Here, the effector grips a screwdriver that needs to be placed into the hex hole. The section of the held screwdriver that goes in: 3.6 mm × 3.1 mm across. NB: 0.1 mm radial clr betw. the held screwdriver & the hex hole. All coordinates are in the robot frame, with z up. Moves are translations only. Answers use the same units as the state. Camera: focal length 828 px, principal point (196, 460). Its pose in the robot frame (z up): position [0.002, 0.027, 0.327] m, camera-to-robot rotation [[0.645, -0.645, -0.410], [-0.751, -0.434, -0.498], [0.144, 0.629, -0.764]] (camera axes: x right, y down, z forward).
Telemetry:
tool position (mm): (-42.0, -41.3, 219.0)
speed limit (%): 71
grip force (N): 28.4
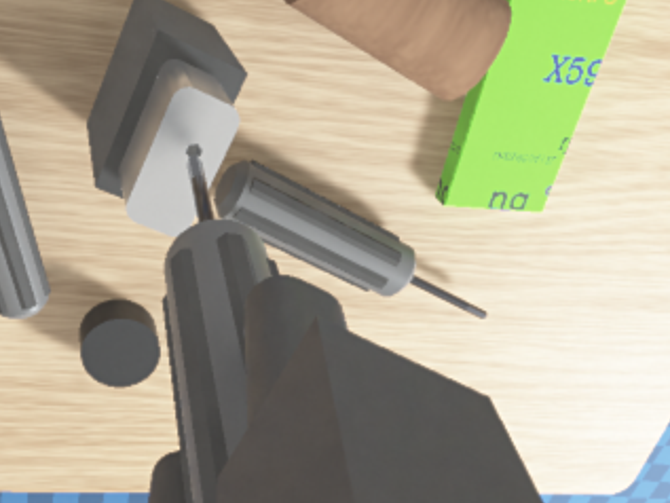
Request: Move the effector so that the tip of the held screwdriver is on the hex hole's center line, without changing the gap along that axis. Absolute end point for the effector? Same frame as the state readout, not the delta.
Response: (-41.7, -42.5, 219.0)
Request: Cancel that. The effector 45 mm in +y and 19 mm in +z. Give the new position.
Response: (-42.0, 3.7, 238.0)
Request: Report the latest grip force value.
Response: 28.4 N
